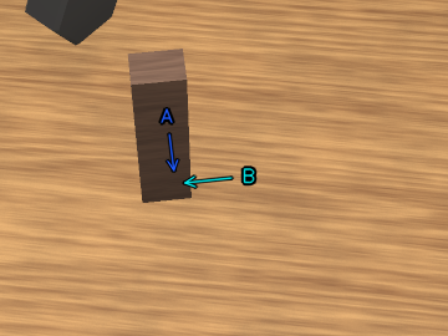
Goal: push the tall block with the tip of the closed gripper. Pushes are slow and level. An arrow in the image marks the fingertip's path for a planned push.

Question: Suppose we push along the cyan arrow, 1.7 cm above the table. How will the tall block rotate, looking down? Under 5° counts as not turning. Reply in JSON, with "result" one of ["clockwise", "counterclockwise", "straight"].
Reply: {"result": "clockwise"}
